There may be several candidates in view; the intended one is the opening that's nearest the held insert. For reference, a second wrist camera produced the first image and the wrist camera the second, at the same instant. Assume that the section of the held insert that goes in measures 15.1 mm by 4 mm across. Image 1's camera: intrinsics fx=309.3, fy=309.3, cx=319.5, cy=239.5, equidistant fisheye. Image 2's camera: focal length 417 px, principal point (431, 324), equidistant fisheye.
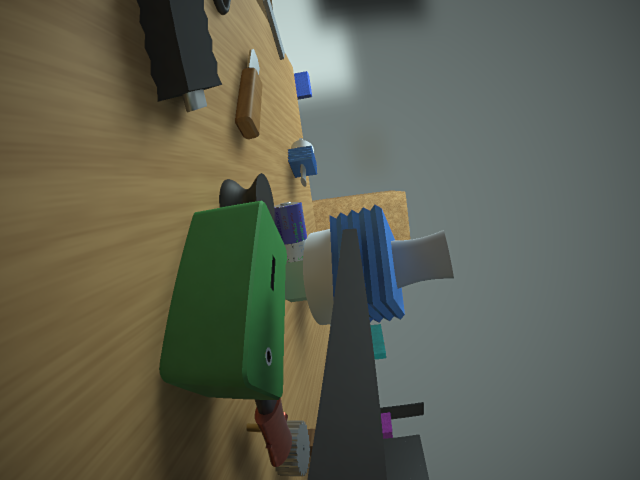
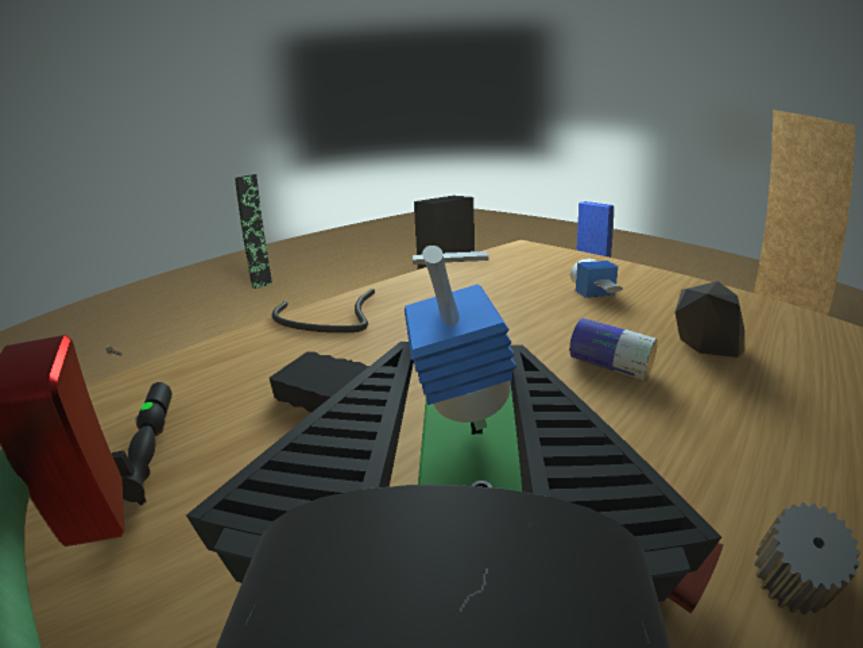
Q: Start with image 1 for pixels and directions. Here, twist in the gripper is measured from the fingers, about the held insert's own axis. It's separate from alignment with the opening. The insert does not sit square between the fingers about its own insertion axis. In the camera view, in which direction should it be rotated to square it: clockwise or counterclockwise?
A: Clockwise
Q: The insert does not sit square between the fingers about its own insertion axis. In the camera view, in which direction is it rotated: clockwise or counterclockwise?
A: Counterclockwise
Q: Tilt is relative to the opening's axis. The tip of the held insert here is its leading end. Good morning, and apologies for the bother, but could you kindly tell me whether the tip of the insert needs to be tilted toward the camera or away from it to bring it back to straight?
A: Toward
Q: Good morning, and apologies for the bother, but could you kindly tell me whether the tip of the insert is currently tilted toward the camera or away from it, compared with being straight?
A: Away
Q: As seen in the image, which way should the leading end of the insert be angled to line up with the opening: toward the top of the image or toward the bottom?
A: top
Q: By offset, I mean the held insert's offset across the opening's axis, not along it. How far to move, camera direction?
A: 2.5 mm away from the camera.
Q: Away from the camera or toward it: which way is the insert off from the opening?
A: toward
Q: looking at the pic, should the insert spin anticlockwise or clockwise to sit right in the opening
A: clockwise
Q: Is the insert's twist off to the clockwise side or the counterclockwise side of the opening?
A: counterclockwise
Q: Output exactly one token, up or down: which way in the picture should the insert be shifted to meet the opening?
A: up
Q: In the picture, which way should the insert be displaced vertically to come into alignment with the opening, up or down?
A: Up
